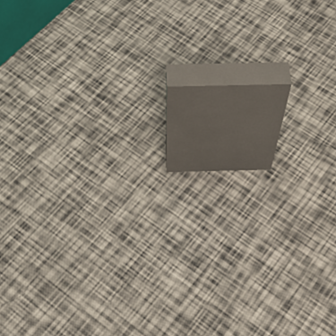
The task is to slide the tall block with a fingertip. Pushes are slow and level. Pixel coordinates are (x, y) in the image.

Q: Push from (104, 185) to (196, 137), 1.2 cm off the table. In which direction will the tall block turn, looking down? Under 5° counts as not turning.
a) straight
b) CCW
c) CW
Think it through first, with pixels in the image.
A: In the image, it goes mostly right.
The center of mass is at (222, 121). Projected to the push's height, it's at (219, 150).
The push's line passes above the center of mass.
Pushing right, above the center of mass, turns it clockwise.
Answer: c
